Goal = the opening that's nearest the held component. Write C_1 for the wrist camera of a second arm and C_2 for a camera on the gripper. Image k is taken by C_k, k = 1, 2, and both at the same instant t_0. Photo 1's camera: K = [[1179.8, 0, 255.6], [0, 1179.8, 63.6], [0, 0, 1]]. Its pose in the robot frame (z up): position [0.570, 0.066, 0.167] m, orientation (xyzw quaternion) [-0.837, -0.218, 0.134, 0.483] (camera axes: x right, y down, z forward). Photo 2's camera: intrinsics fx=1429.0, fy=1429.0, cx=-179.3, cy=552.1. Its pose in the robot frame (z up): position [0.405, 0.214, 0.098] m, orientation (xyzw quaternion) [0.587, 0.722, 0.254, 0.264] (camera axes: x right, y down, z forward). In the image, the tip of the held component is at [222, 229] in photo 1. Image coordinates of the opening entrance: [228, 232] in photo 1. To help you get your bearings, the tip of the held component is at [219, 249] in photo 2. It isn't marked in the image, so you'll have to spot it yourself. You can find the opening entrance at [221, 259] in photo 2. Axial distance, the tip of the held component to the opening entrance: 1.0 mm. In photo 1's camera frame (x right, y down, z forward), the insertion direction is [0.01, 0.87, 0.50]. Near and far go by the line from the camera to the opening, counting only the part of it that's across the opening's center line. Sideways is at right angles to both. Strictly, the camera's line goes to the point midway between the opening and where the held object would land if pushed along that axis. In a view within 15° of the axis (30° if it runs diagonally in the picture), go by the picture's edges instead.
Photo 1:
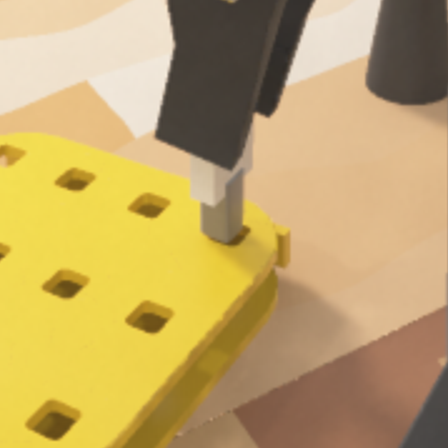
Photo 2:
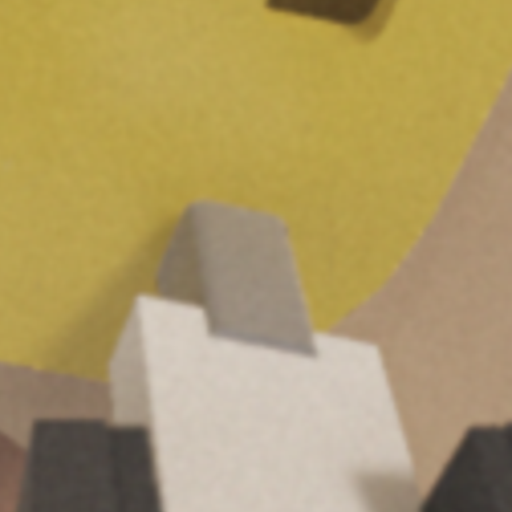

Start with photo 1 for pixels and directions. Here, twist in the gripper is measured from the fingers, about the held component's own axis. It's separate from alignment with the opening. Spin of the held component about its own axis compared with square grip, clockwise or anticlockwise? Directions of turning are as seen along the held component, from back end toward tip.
clockwise
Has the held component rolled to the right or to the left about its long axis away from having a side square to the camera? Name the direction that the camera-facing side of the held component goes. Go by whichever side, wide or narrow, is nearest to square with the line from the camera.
left
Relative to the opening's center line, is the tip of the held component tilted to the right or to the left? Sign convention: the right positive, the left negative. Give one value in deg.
-2
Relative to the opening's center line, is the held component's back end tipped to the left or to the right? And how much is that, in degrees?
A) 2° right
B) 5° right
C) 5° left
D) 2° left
A
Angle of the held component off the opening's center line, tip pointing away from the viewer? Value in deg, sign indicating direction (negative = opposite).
+1
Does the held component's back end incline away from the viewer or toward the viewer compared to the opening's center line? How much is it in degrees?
toward, 1°
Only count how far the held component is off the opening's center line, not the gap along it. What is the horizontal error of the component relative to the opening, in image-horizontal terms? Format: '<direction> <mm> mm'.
left 1.5 mm
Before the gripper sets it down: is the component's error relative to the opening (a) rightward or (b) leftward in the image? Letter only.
b
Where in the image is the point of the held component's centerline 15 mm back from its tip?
[222, 175]
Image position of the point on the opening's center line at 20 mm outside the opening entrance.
[226, 159]
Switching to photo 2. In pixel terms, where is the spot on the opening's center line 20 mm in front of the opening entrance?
[258, 421]
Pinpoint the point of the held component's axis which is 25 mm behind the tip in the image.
[263, 473]
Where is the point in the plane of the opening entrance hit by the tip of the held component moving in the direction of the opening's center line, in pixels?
[218, 242]
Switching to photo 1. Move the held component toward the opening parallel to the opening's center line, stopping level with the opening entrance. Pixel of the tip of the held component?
[222, 232]
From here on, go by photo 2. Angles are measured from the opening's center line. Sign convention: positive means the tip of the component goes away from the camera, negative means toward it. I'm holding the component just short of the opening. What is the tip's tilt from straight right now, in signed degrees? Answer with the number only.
-2
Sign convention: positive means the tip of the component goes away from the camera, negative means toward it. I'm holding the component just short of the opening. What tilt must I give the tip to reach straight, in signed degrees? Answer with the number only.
2
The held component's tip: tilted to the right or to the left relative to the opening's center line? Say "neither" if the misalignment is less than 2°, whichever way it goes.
neither
